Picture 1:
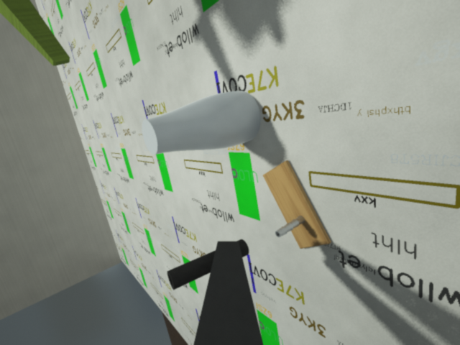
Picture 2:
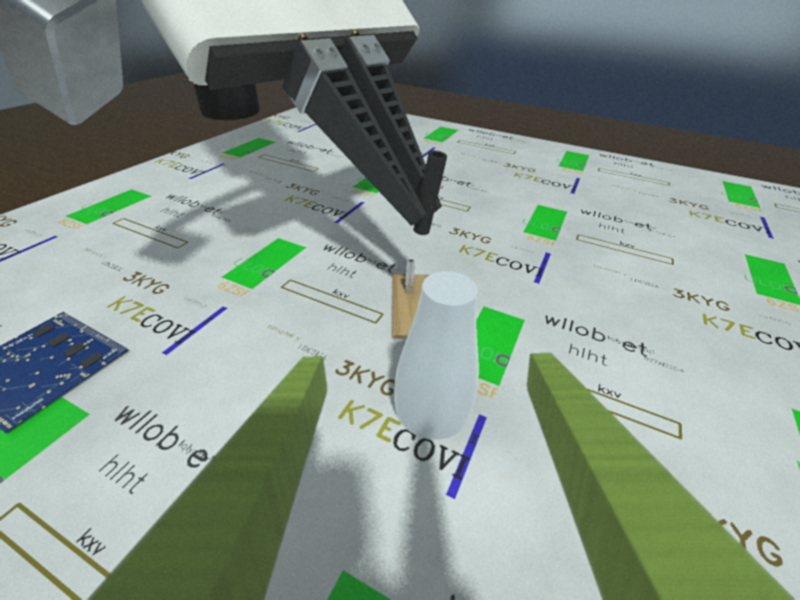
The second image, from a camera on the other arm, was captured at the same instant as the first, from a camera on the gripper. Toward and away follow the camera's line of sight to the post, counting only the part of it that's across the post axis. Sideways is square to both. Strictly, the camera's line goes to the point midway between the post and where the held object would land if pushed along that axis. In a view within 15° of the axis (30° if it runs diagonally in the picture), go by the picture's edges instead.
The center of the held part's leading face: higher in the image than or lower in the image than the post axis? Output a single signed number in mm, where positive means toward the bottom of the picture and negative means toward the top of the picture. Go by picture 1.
-3.8
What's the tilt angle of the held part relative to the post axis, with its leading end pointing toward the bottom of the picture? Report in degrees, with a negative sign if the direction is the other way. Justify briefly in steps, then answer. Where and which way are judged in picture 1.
Leading end at (244, 246)
30 mm back along its center line: (197, 268)
If it were straight, that would be at (201, 273)
The difference has a component of 6.3 px toward the top of the picture
At about 2.0 px/mm, that's 6.3 / 2.0 = 3.2 mm
Its tail end leans asin(3.2 / 30) = 6° that way, so its leading end points toward the bottom of the picture
=> +6
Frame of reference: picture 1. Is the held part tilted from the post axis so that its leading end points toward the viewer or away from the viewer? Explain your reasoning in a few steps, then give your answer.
Leading end at (244, 246)
30 mm back along its center line: (197, 268)
If it were straight, that would be at (201, 273)
The difference has a component of 1.8 px away from the viewer
At about 0.69 px/mm, that's 1.8 / 0.69 = 2.6 mm
Its tail end leans asin(2.6 / 30) = 5° that way, so its leading end points toward the viewer
=> toward
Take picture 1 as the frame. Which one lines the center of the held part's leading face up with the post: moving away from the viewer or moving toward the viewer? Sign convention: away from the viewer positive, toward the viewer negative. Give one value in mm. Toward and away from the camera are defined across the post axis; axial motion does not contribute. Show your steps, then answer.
Picture 1: leading end at (244, 246), post at (277, 234)
Picture 2: leading end at (421, 230), post at (411, 260)
Let g be the gap along the axis, d the offset away from picture 1's camera, and s the offset downward in picture 1
s ≈ -3.8 mm
In picture 1 it looks 20.0 mm out along the axis: 0.78 g + 0.62 d + 0.01 s = 20.0
In picture 2 it looks 4.7 mm across the axis (right is positive): 0.97 d - 0.24 s = 4.7
Solving: g = 22.6 mm, d = 3.9 mm
=> -3.9
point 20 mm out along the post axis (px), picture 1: (254, 249)
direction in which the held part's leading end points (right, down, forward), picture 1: [0.85, -0.25, 0.46]
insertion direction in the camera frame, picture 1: [0.77, -0.30, 0.56]
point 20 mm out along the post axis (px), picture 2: (413, 231)
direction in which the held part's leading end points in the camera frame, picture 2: [-0.15, 0.70, 0.70]
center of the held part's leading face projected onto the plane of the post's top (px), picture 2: (418, 263)
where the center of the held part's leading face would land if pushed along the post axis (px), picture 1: (271, 230)
